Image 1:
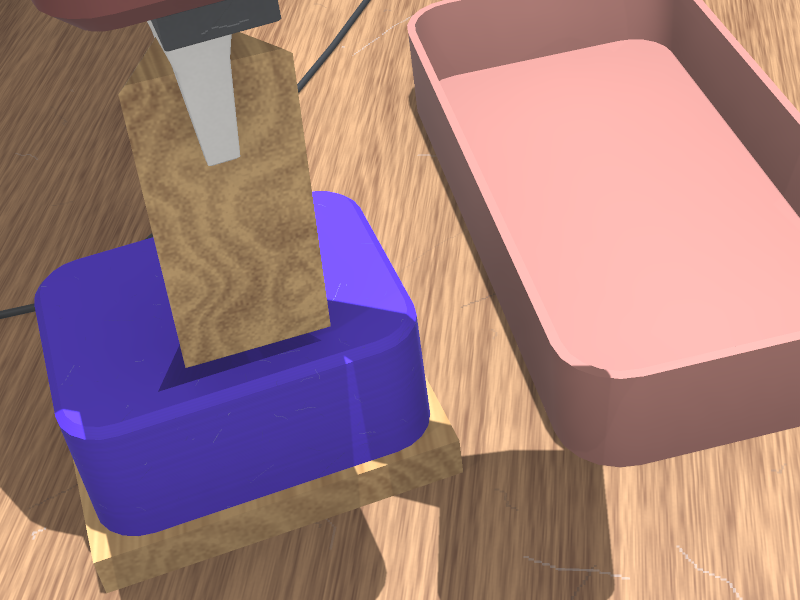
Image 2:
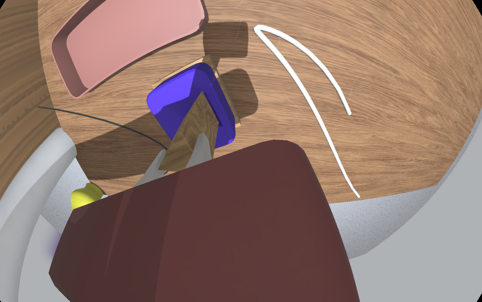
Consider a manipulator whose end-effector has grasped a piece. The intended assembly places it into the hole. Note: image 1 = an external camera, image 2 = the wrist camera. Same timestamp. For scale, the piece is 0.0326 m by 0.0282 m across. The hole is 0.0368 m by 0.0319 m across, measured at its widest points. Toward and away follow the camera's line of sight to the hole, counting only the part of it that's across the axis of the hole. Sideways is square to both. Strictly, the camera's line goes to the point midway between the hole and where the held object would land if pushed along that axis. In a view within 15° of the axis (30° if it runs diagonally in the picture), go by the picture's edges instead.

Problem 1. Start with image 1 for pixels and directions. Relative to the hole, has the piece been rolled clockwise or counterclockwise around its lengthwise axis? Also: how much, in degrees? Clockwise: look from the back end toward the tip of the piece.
1 degree counterclockwise

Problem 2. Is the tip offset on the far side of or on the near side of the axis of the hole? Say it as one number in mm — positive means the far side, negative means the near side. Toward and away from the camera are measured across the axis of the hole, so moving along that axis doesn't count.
0
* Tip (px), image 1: [248, 323]
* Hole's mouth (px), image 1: [229, 335]
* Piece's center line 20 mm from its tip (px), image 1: [234, 252]
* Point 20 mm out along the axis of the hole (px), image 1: [210, 266]
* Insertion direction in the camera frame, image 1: [0.11, 0.74, 0.66]
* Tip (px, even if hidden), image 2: [201, 110]
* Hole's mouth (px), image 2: [204, 114]
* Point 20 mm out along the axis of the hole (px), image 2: [200, 125]
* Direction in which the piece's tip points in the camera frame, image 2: [-0.02, -0.61, 0.79]
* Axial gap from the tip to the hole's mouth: 2 mm
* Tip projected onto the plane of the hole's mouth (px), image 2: [201, 109]
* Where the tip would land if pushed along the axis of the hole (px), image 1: [250, 329]

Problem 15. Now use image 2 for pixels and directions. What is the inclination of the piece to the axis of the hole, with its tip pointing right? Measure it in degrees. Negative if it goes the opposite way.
2

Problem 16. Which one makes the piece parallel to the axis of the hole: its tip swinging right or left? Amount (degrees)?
2 degrees left
